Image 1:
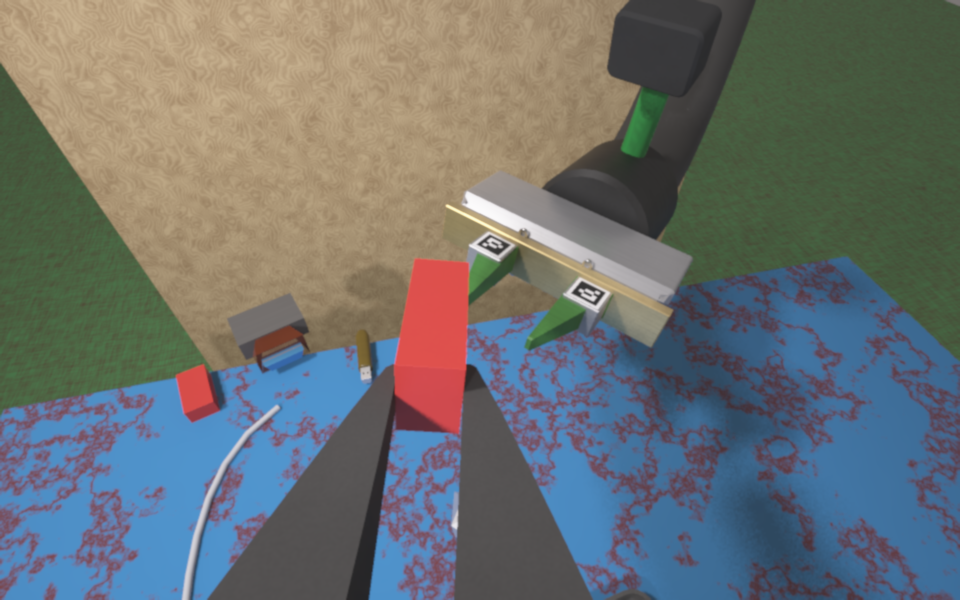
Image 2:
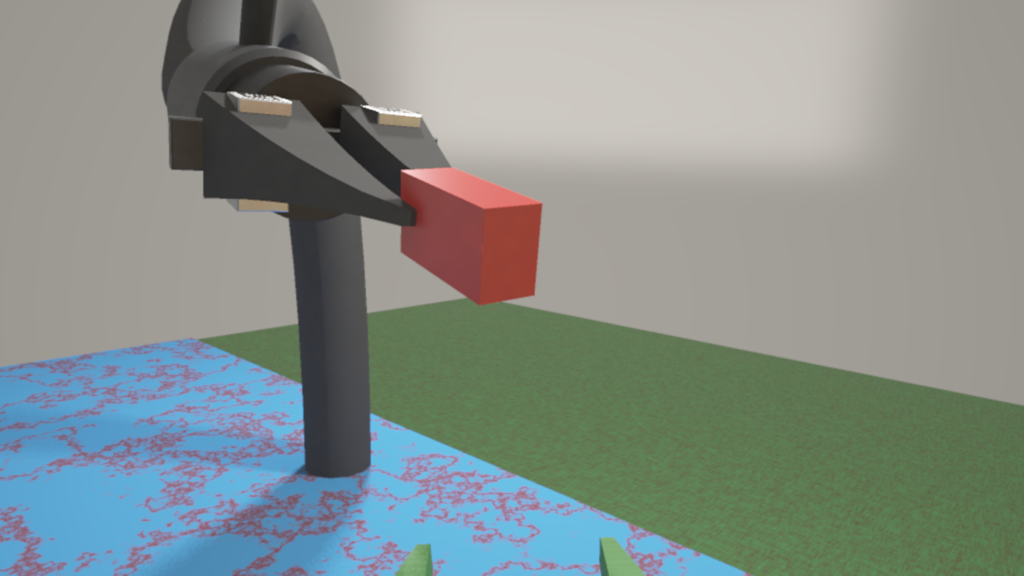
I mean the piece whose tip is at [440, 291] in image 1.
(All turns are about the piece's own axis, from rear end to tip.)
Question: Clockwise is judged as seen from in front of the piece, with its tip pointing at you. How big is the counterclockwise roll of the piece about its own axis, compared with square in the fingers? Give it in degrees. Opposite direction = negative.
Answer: 5
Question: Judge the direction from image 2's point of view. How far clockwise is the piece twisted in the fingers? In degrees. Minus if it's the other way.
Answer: -5
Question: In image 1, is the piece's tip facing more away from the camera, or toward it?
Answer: away
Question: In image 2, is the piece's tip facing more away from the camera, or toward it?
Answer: toward
